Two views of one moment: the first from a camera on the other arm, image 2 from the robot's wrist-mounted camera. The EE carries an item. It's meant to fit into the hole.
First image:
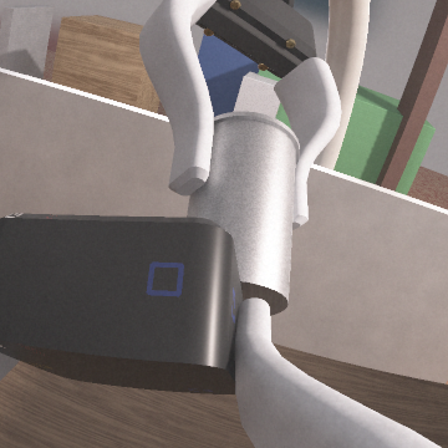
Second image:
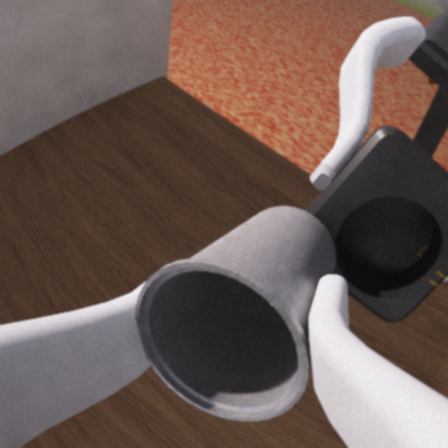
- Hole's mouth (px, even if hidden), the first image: (127, 272)
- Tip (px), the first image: (232, 301)
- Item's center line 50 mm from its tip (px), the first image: (245, 166)
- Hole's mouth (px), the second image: (389, 249)
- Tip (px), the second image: (287, 254)
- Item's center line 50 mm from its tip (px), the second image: (228, 331)
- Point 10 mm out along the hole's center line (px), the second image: (391, 261)
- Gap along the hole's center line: 1.1 mm
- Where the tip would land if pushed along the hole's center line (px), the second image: (287, 253)
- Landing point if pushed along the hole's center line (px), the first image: (231, 305)
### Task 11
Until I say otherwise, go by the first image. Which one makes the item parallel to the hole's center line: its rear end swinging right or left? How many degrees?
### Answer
Left, 3 deg
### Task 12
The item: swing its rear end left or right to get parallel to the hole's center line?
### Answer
Left
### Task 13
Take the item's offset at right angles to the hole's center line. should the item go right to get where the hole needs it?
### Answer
no
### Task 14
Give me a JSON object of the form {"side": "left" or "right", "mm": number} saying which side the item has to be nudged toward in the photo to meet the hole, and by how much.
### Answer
{"side": "left", "mm": 28.8}
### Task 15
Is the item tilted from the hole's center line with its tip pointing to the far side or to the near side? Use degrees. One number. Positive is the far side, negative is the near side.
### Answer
-2
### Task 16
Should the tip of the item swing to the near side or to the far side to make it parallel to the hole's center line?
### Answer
Far side
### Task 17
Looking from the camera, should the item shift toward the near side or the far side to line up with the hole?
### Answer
Near side
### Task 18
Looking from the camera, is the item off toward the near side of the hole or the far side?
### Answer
Far side
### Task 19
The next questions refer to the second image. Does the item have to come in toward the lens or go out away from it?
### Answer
in
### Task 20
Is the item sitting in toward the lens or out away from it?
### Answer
out
